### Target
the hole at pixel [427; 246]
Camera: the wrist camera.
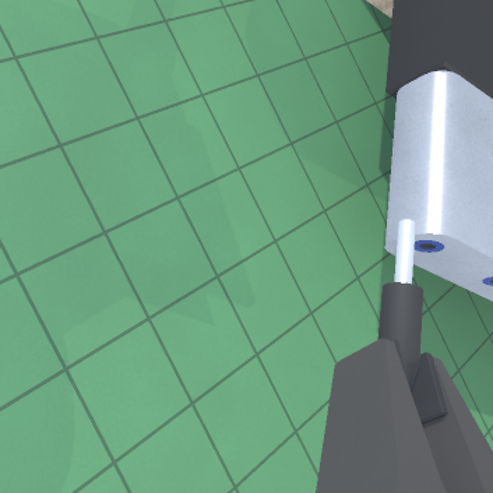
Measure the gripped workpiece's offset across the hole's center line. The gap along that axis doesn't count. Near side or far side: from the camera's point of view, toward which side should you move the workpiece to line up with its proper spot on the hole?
Far side

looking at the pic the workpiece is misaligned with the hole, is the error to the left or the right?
to the left
